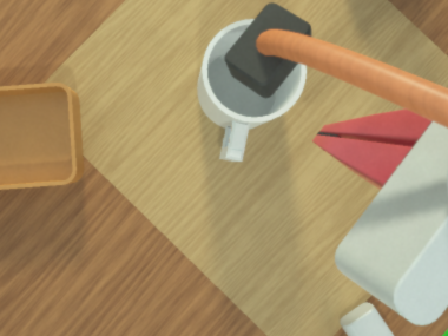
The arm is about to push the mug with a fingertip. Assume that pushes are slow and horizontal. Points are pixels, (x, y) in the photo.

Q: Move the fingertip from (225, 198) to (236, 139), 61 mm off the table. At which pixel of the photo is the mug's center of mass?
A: (243, 89)

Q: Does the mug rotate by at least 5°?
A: No.
